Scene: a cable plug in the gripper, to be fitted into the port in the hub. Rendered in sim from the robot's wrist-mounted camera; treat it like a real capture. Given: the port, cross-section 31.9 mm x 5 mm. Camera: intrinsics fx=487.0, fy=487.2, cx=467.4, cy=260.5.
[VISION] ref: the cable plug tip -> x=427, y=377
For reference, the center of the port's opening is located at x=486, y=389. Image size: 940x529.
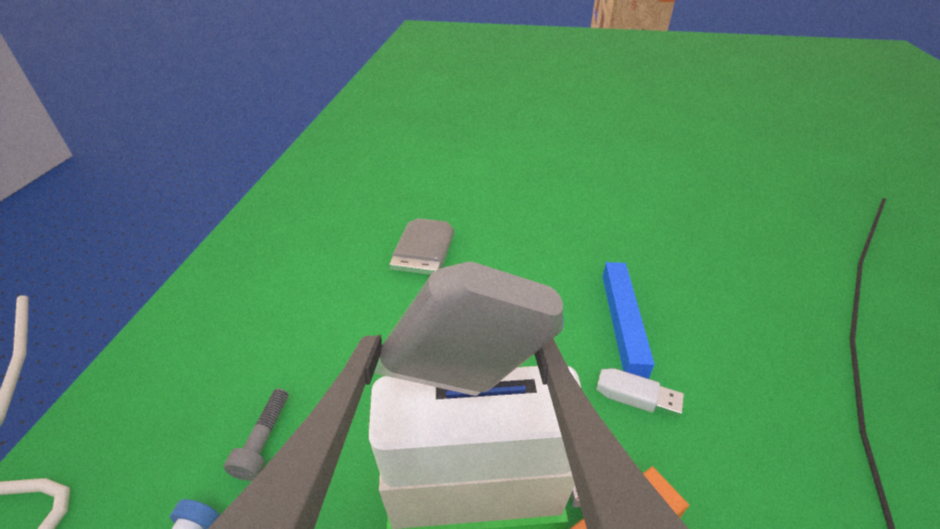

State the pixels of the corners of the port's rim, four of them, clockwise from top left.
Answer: x=435, y=385, x=534, y=378, x=537, y=392, x=435, y=399
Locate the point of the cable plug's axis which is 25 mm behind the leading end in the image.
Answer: x=463, y=339
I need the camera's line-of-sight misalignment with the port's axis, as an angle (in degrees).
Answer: 30
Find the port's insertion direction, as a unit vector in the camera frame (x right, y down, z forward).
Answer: [0.00, 0.70, 0.71]
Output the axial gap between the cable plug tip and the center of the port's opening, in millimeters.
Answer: 13
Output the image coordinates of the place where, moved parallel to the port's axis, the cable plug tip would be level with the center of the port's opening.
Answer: x=429, y=399
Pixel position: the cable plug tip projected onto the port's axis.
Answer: x=487, y=367
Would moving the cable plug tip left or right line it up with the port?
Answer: Right
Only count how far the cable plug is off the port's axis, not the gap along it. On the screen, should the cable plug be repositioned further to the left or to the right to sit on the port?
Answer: It should be repositioned further to the right.
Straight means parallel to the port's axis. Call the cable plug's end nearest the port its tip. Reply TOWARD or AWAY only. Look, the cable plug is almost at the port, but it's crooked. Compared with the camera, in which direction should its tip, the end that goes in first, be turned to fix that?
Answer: TOWARD
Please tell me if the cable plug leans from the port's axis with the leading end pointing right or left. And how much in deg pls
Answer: 25° left
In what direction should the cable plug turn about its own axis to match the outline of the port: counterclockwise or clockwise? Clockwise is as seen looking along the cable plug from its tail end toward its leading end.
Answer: Counterclockwise
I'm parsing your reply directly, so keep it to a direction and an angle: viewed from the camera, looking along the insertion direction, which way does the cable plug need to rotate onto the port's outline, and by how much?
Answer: counterclockwise 4°
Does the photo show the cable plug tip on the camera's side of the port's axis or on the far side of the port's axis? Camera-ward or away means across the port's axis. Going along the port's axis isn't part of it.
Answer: Camera's side
